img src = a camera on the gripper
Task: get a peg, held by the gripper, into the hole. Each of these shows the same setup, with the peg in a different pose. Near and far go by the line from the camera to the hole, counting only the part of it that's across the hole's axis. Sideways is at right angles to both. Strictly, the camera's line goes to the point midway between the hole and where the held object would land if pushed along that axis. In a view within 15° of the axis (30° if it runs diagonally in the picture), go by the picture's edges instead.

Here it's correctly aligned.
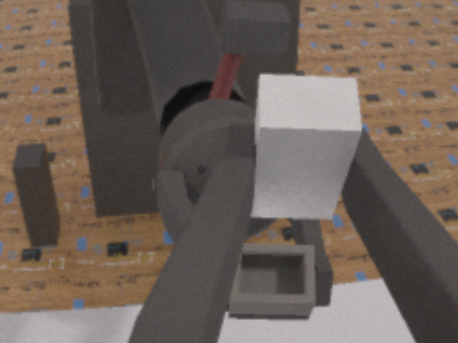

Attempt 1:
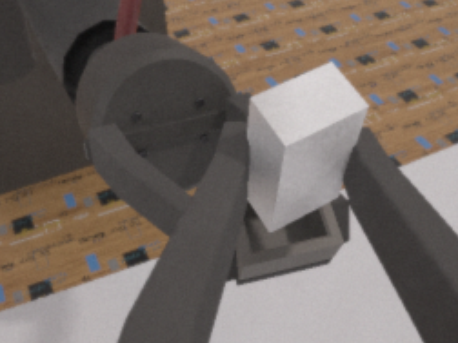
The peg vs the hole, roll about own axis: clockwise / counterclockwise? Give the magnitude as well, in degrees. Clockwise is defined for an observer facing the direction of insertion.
Counterclockwise, 15°

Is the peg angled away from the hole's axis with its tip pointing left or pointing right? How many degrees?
Right, 5°

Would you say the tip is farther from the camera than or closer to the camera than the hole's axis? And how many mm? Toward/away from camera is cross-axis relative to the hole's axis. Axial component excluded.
Farther, 3 mm
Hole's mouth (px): (283, 218)
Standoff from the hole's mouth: 13 mm

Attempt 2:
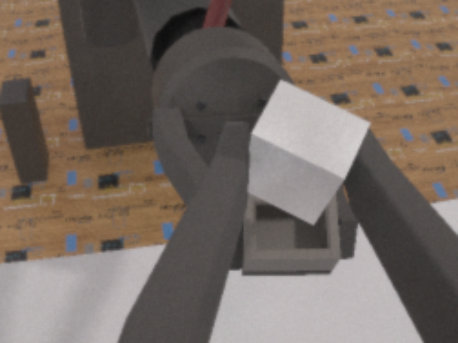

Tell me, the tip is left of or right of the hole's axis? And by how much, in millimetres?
Left, 5 mm

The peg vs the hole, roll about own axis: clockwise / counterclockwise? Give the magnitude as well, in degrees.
Clockwise, 28°

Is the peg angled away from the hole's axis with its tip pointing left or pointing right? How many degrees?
Left, 2°

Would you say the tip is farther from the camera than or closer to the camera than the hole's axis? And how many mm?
Farther, 2 mm
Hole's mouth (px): (291, 225)
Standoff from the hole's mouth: 30 mm

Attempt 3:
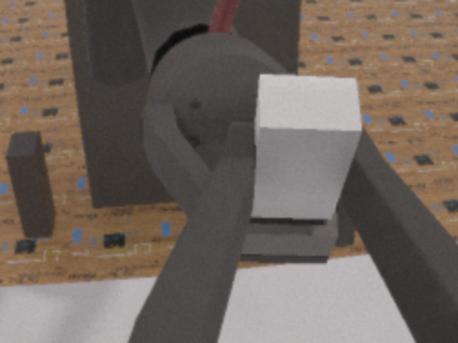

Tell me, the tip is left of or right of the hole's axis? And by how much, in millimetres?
Right, 2 mm

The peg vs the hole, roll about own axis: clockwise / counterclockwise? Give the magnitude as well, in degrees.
0°

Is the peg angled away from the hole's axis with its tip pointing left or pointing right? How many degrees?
0°

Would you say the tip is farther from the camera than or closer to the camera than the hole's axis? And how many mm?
Farther, 1 mm
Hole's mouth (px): (282, 198)
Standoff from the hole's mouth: 2 mm

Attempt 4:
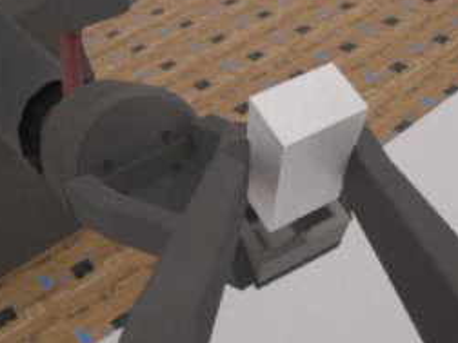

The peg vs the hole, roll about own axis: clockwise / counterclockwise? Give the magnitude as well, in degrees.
0°

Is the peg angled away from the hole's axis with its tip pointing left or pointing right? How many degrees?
0°

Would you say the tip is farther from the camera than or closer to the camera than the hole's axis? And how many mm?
0 mm
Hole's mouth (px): (286, 211)
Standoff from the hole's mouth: 12 mm
